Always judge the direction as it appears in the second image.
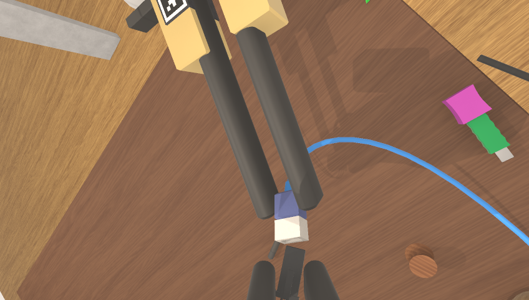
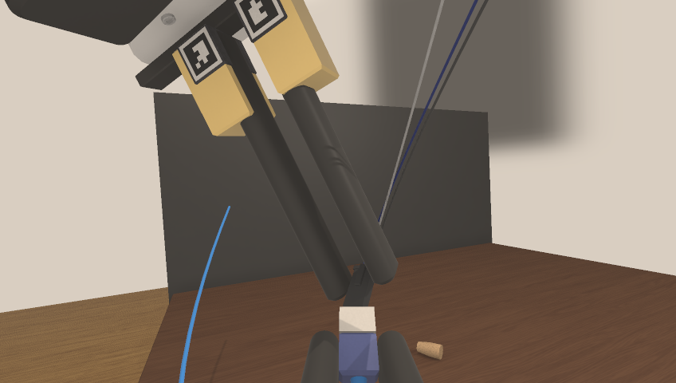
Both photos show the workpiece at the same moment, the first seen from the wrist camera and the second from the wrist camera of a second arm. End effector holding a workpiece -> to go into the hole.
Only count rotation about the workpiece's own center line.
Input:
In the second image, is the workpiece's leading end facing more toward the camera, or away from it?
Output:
Toward
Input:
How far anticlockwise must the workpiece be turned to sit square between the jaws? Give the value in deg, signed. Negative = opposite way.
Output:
+7
